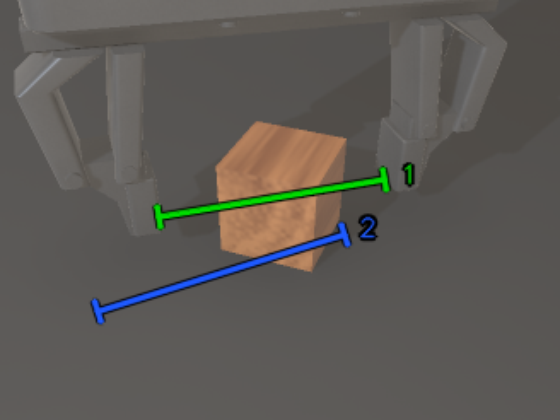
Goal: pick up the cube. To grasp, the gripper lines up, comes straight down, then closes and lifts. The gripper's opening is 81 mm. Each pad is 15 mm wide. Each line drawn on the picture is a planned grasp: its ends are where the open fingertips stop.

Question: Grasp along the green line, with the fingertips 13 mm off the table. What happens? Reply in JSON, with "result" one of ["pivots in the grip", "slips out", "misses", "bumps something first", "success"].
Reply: {"result": "success"}
